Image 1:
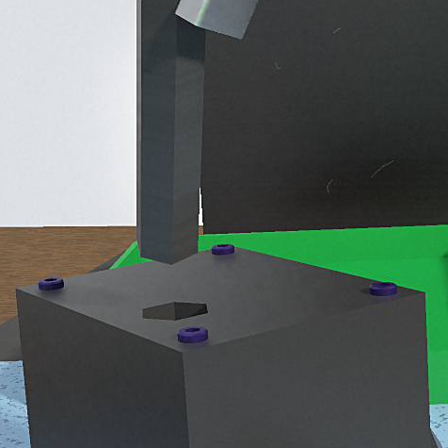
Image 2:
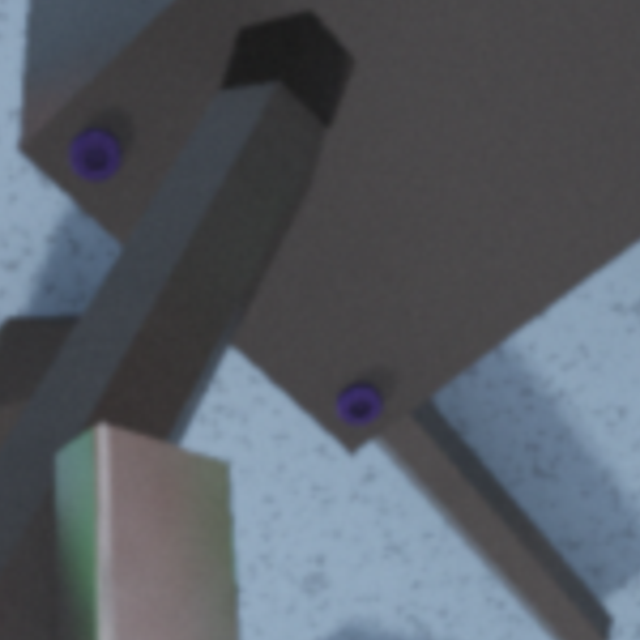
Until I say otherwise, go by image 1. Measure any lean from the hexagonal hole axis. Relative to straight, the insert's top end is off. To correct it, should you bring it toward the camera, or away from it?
away

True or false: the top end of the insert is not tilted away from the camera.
True

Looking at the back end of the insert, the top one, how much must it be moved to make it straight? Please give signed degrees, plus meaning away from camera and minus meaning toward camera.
+25°

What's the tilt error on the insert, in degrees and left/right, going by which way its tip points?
4° left

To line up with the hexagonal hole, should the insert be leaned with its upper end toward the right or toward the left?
Its upper end should be leaned toward the left.

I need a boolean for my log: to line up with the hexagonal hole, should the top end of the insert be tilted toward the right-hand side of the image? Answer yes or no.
no

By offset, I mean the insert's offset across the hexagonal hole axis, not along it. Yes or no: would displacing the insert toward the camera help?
No

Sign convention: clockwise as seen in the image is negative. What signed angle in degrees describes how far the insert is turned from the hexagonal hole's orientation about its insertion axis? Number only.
6
